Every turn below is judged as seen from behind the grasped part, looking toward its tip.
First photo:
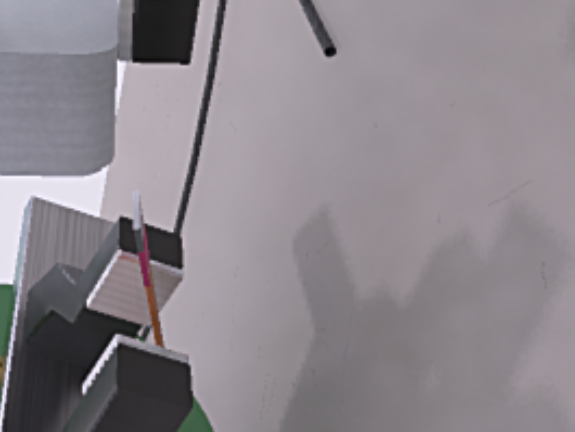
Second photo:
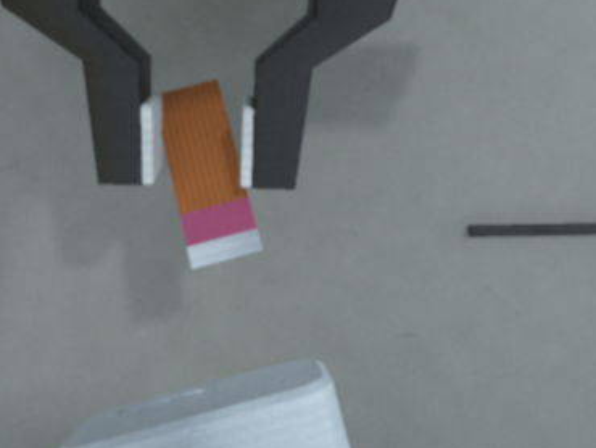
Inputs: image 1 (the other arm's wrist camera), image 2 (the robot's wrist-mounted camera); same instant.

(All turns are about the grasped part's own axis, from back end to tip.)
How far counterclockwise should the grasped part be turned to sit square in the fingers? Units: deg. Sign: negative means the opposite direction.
3
